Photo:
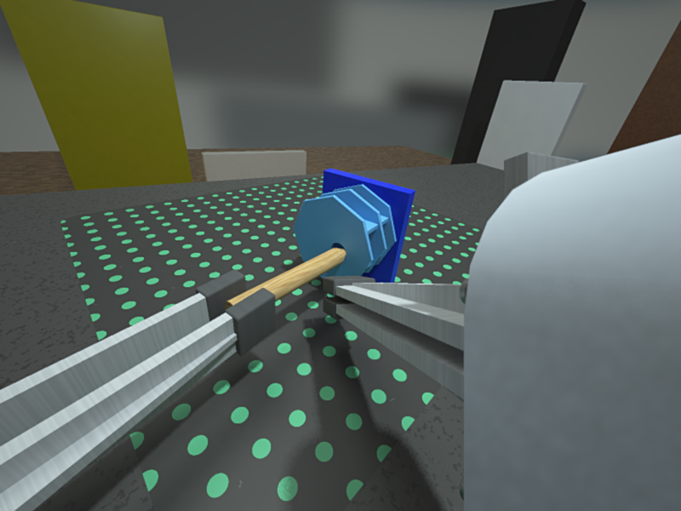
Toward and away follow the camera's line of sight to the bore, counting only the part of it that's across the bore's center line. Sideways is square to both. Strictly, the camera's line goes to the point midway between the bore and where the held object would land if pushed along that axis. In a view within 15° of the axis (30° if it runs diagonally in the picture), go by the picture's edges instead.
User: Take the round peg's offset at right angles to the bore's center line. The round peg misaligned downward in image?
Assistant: Yes
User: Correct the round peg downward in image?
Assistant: No
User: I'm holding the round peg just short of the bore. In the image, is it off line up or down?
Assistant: down
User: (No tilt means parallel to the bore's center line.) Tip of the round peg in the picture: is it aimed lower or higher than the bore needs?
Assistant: lower
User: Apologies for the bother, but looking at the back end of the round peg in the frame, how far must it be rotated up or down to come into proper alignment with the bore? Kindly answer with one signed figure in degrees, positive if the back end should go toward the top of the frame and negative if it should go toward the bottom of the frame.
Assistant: -4°
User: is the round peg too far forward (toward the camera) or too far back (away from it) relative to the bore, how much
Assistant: too far forward, 3.3 mm
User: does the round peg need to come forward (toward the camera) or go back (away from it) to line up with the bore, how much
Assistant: back, 3.3 mm
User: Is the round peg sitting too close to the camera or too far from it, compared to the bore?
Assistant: Too close
